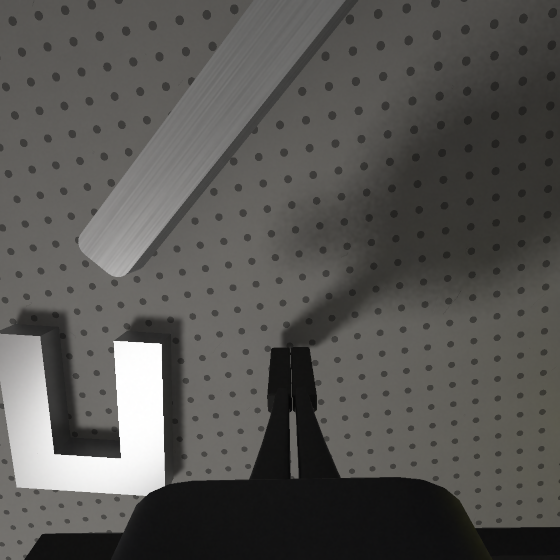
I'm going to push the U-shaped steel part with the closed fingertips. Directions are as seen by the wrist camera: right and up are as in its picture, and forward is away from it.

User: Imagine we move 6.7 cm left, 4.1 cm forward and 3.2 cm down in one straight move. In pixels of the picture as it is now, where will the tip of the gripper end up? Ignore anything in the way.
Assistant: [179, 390]

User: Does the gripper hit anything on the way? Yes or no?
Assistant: Yes
